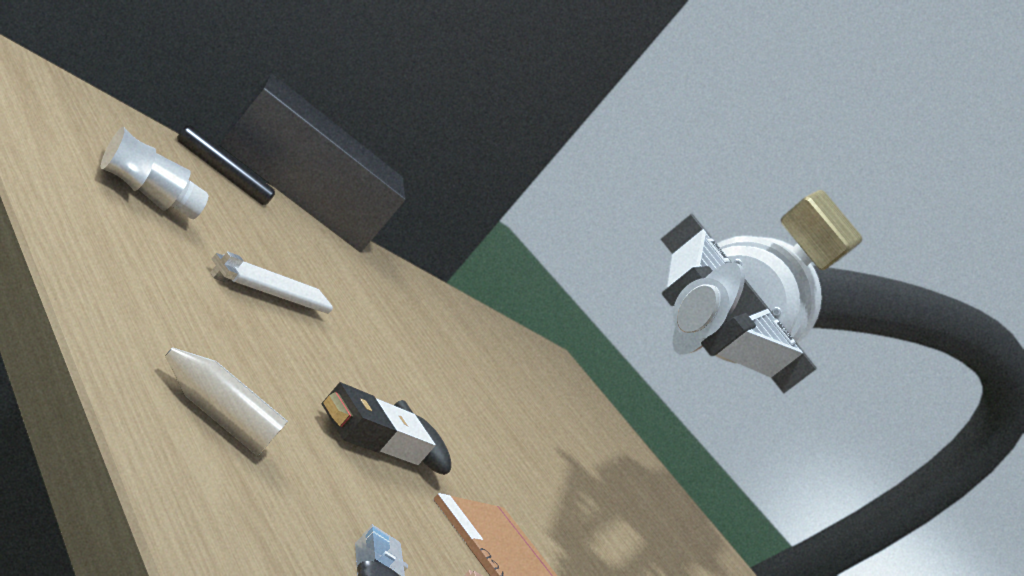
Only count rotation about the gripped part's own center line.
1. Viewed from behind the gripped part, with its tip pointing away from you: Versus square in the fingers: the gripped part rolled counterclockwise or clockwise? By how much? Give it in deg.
Clockwise, 18°

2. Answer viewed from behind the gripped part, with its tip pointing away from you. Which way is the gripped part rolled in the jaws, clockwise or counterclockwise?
Clockwise
